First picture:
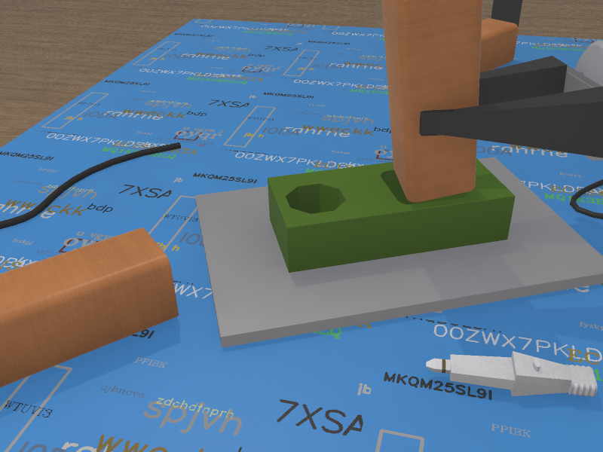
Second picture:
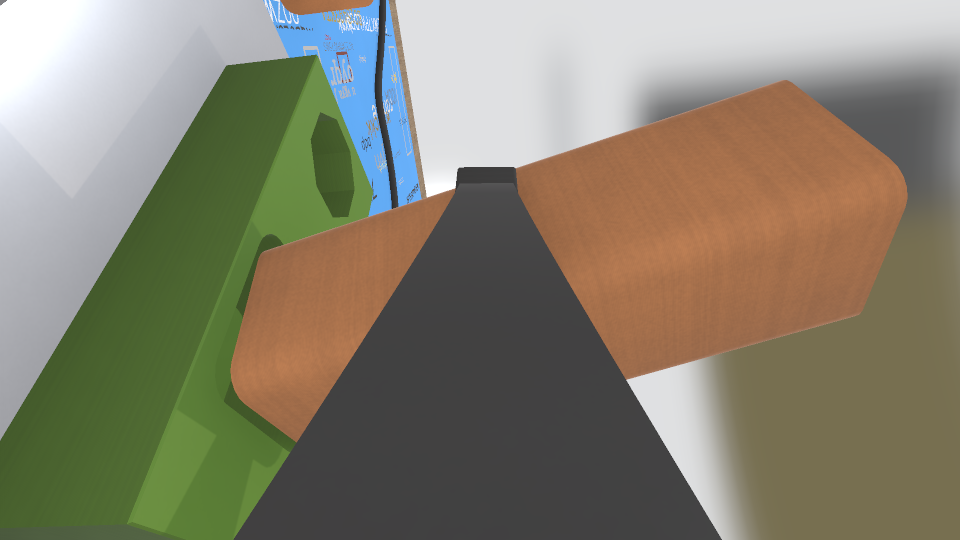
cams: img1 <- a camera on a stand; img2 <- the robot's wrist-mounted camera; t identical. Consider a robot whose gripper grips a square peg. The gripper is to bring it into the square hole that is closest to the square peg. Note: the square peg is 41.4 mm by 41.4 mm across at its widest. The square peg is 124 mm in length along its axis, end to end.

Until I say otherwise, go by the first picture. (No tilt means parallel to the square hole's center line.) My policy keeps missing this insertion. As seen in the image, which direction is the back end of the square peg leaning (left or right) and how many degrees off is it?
Left, 5 degrees
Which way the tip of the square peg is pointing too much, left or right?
It points too much to the right.
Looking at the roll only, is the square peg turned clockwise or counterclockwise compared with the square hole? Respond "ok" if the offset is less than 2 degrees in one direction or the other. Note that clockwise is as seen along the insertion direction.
Clockwise
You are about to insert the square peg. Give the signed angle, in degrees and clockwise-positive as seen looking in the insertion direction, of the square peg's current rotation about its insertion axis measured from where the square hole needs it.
+5°
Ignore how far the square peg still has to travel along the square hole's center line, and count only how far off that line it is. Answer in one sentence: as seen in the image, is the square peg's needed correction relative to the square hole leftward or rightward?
Its needed correction is leftward.
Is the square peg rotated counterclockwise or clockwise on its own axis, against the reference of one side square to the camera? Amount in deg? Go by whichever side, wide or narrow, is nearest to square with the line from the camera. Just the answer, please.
Counterclockwise, 16 degrees
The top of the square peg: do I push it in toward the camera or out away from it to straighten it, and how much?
Out away from the camera, 12 degrees
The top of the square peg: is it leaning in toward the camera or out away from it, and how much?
In toward the camera, 12 degrees
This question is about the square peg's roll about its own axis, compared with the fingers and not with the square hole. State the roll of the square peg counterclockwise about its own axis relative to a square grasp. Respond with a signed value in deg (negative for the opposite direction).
6
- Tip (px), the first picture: (433, 175)
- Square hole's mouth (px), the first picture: (423, 183)
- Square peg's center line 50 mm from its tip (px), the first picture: (431, 106)
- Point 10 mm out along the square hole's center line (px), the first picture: (424, 169)
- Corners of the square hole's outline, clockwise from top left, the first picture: (377, 172), (442, 163), (472, 196), (401, 206)
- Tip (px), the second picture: (299, 356)
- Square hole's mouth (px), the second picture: (284, 344)
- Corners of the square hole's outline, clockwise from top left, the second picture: (267, 221), (332, 317), (300, 460), (205, 388)
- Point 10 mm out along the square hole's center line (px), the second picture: (322, 341)
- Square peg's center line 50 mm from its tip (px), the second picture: (494, 296)
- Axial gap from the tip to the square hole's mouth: 6 mm
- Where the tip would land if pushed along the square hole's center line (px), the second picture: (275, 357)
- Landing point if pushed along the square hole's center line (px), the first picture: (432, 184)
